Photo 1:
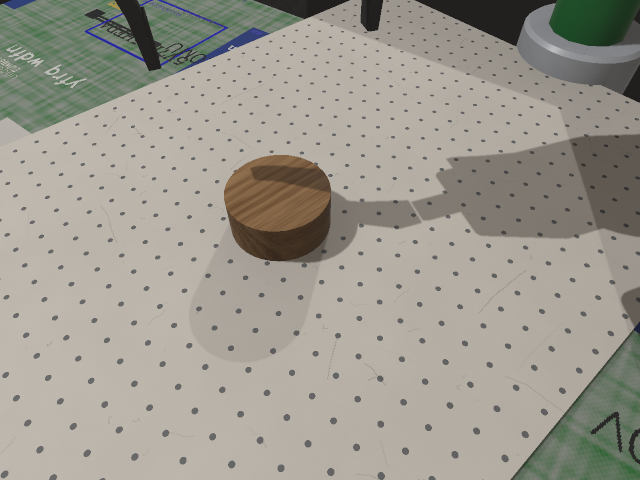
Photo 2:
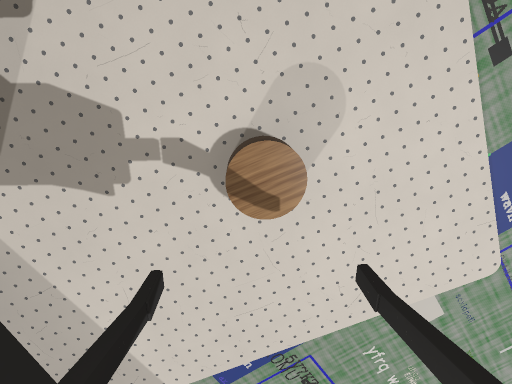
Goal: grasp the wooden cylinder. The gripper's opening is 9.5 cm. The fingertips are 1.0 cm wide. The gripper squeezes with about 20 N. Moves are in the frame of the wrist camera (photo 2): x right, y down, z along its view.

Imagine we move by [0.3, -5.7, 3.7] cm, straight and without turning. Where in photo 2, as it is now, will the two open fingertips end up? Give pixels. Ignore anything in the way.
[188, 167] and [340, 165]

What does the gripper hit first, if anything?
Nothing

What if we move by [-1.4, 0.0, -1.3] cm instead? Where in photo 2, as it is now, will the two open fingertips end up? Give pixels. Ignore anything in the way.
[120, 287] and [334, 280]

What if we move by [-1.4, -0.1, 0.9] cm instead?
[142, 270] and [323, 265]

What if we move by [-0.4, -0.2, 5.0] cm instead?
[182, 251] and [324, 248]

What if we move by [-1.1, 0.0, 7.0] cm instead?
[180, 249] and [308, 245]

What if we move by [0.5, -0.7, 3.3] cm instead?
[189, 250] and [344, 246]

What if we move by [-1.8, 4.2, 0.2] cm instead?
[128, 362] and [320, 353]

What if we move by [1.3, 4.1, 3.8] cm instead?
[204, 326] and [354, 320]

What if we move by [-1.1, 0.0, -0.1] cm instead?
[140, 279] and [335, 273]
